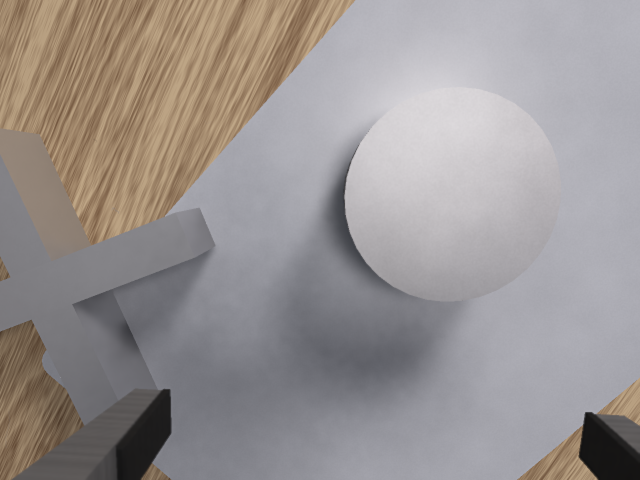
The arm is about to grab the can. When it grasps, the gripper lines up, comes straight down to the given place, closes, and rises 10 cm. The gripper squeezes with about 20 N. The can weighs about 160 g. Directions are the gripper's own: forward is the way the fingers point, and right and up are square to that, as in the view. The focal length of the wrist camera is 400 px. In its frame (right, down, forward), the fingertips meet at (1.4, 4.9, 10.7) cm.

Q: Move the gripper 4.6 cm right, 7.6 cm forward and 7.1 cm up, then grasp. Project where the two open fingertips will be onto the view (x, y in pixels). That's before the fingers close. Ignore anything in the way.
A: (345, 162) and (605, 171)

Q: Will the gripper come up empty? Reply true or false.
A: false
